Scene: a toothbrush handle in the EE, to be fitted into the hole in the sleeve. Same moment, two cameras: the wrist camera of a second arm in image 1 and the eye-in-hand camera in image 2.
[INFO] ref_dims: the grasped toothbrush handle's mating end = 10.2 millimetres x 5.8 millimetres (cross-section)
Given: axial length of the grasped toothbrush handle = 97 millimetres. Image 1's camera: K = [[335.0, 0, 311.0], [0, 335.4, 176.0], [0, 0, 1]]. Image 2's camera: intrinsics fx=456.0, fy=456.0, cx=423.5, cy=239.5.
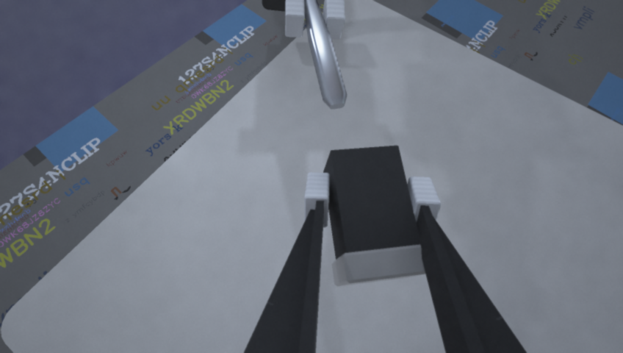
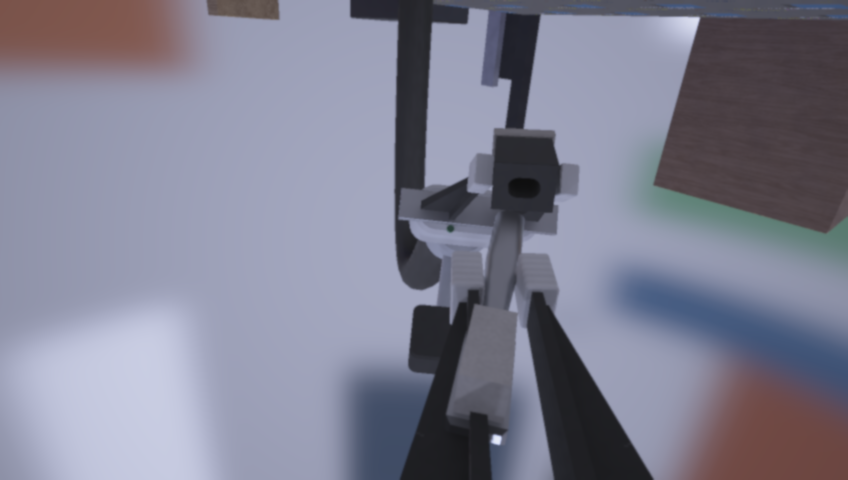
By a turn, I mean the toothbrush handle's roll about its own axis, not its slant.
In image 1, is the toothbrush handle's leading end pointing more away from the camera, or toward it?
toward
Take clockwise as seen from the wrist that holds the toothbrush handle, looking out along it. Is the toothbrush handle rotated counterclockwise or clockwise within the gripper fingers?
clockwise
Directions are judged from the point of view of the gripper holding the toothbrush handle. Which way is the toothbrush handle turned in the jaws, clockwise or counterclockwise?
clockwise
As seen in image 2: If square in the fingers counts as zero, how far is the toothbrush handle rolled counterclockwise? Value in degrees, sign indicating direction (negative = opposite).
-4
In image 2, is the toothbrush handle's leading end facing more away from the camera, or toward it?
away
